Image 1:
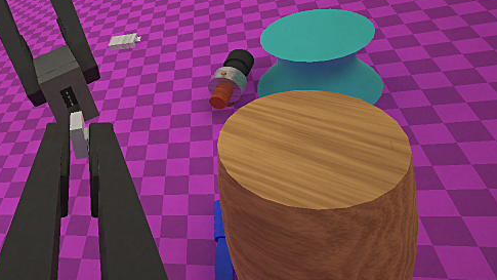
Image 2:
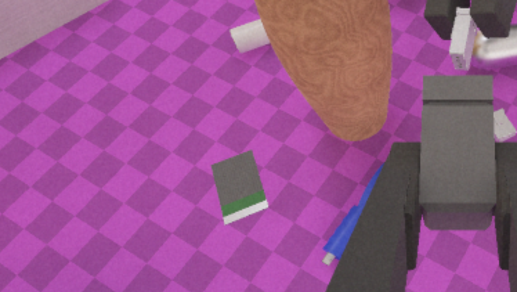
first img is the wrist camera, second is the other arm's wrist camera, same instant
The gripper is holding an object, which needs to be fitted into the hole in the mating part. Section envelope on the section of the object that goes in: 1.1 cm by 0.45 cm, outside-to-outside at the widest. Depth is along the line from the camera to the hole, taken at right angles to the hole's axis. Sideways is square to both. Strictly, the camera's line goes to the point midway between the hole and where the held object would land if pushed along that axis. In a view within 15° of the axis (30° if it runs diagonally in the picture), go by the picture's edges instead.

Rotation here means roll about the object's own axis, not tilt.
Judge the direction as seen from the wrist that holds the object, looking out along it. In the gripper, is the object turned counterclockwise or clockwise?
Counterclockwise
